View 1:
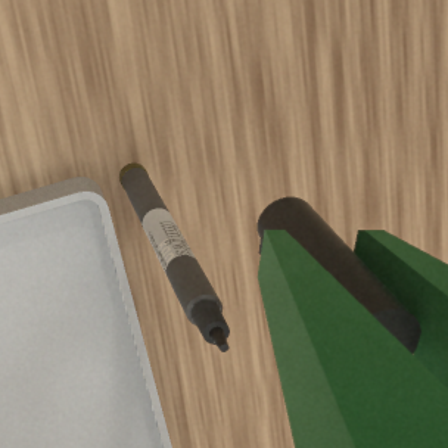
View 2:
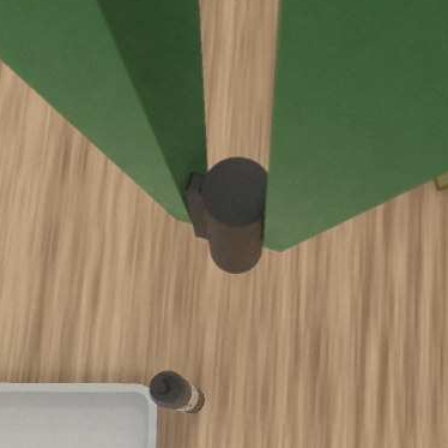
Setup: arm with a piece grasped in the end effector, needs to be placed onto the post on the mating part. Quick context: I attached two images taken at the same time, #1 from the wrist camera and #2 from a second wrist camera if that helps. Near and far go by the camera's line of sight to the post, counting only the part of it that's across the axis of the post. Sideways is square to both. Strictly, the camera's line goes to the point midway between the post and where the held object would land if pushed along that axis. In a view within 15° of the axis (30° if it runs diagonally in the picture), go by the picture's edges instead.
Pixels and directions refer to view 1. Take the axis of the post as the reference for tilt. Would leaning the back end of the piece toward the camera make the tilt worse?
No
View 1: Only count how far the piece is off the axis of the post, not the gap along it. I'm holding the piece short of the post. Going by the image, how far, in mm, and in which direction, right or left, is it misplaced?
22.3 mm, right
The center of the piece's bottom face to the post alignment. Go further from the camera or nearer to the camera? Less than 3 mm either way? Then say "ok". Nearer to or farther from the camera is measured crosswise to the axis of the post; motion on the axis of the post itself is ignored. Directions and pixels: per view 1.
Further
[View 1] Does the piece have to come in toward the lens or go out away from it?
out
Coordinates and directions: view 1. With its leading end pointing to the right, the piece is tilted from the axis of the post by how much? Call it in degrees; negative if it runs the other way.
0.0
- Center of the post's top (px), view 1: x=224, y=348
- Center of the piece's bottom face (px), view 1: x=285, y=222
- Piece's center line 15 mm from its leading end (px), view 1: x=317, y=260
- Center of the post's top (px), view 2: x=159, y=385
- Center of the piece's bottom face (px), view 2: x=236, y=248
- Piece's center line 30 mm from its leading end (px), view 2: x=237, y=208
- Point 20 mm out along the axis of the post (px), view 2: x=147, y=379
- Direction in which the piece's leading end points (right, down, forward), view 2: [0.00, 0.19, 0.98]
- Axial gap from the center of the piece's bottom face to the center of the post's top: 4.4 mm
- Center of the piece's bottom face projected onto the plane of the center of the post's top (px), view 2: x=236, y=253
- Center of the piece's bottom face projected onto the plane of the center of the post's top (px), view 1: x=276, y=212
